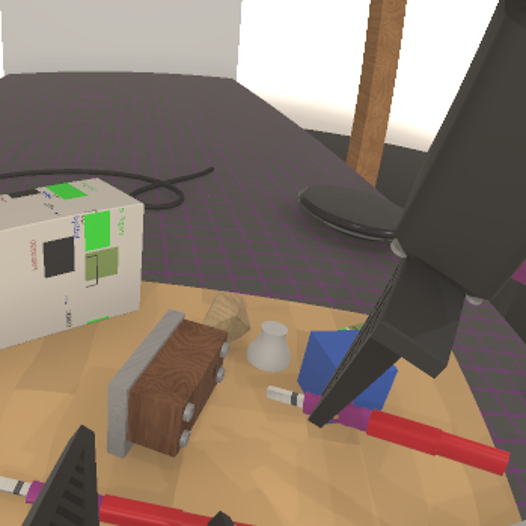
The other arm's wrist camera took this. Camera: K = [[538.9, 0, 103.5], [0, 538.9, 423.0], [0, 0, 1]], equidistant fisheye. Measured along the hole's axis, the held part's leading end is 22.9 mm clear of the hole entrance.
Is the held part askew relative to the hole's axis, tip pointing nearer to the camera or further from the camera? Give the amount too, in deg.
16° further
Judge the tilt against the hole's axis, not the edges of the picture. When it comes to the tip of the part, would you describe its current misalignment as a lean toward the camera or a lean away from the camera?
Away
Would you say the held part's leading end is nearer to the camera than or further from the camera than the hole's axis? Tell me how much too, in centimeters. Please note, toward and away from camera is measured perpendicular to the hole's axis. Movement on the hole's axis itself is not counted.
Can't tell exactly from this view: probably between 1.2 cm nearer and 0.3 cm further. I'd look again from closer, or from another side.
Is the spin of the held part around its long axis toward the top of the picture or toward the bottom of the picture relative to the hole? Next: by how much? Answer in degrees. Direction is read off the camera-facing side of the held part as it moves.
Unclear from this view: somewhere between 14° up and 35° down. I'd look again from closer, or from another side.
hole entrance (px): (214, 372)
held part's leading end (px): (267, 392)
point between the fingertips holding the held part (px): (320, 410)
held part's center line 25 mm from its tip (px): (326, 408)
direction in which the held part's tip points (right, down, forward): [-0.77, -0.28, 0.58]
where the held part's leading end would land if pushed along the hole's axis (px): (213, 374)
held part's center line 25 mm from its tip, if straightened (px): (327, 411)
